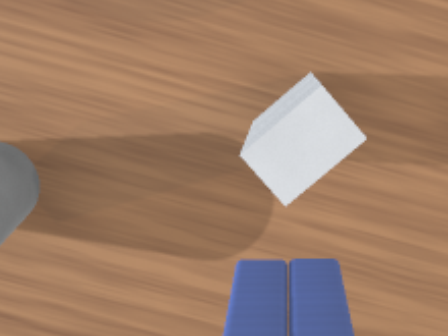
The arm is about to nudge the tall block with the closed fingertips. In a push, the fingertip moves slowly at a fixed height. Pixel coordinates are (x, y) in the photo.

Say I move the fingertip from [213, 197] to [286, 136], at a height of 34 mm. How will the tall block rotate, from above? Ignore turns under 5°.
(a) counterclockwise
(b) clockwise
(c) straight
c
